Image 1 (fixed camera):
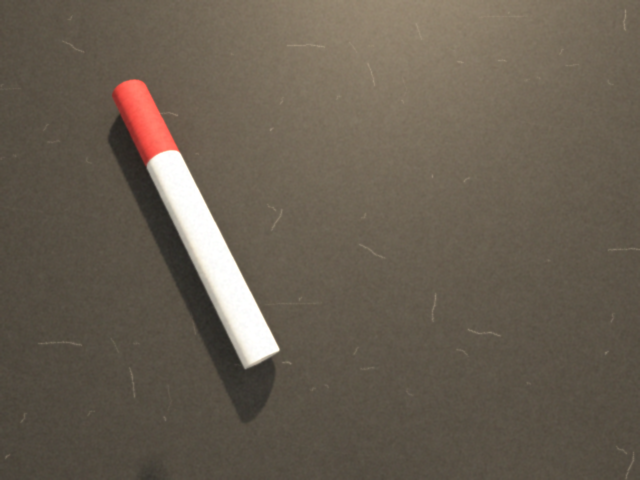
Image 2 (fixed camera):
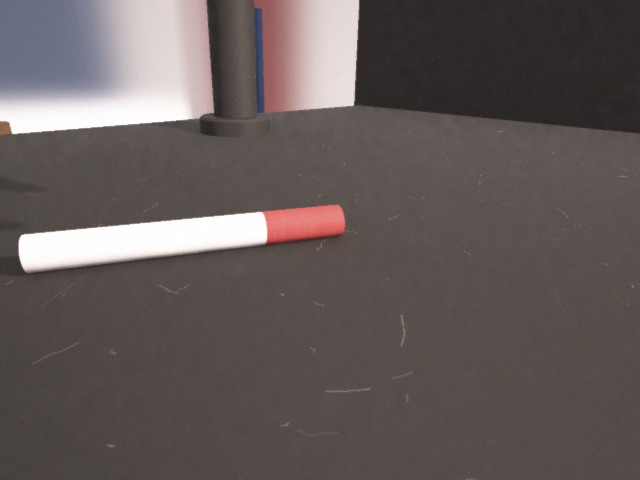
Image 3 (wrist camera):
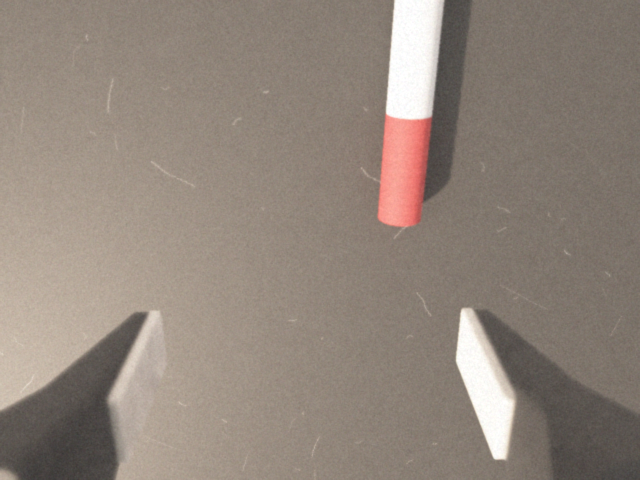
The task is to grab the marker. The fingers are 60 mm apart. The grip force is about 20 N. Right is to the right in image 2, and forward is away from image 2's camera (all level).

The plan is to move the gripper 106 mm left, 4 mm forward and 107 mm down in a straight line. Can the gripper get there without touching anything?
Yes.
